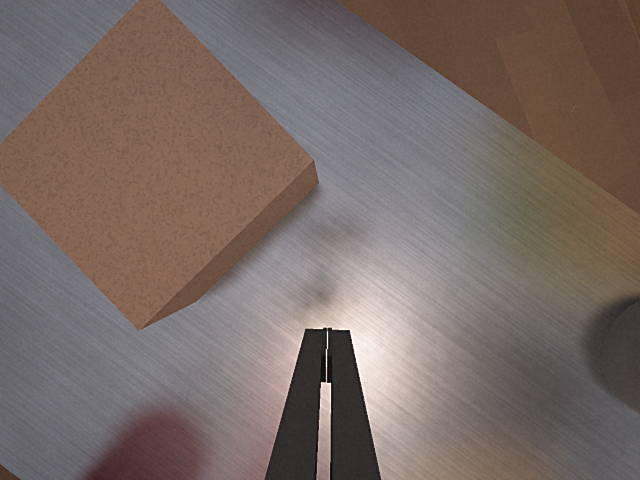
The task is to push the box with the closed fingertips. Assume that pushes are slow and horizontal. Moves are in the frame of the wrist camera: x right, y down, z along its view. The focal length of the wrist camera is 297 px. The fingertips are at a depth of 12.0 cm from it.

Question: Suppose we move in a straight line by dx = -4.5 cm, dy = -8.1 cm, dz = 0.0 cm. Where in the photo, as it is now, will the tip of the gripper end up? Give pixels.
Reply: (214, 139)

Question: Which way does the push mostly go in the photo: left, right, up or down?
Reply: up

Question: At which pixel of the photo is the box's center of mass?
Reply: (177, 175)

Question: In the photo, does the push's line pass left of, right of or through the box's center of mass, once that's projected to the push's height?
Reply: Right of it

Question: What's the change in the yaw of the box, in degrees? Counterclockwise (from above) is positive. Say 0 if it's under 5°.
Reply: 30
